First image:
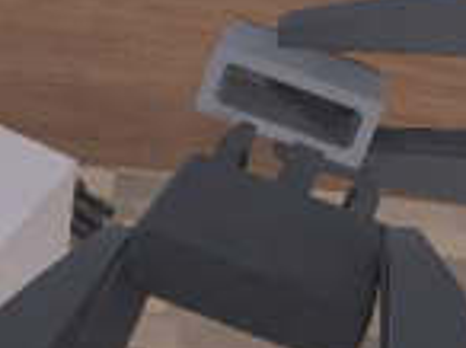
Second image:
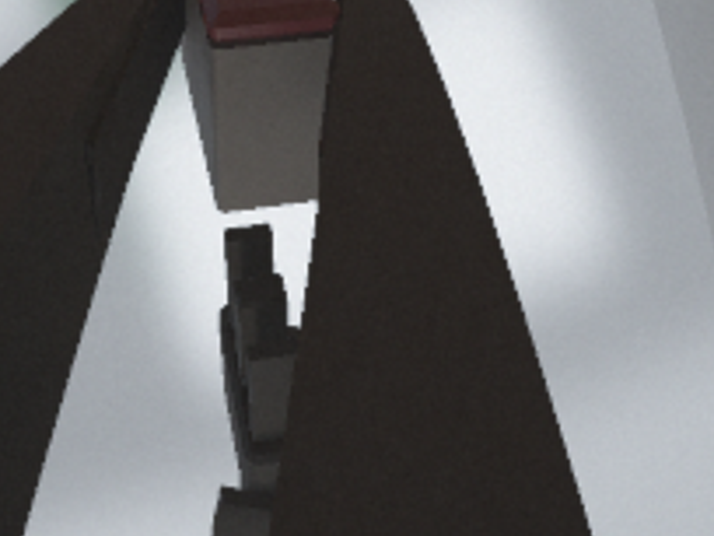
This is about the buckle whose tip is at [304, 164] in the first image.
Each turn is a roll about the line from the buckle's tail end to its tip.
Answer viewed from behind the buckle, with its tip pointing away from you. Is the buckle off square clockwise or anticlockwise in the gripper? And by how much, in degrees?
clockwise, 20 deg
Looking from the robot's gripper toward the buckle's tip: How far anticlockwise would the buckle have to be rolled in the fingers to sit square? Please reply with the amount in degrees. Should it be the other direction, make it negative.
20
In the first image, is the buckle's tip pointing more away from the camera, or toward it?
away
